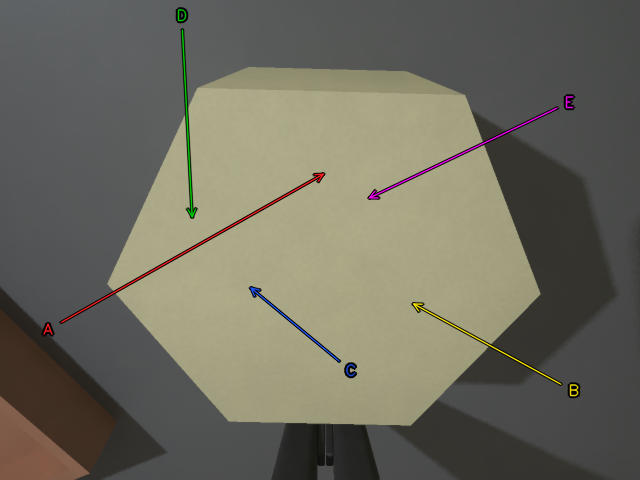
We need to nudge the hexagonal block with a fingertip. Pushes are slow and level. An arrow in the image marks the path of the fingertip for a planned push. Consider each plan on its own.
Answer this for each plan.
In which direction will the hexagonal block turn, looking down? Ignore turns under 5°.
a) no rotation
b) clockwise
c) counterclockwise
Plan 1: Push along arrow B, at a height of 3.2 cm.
a
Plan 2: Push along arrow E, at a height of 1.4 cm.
a
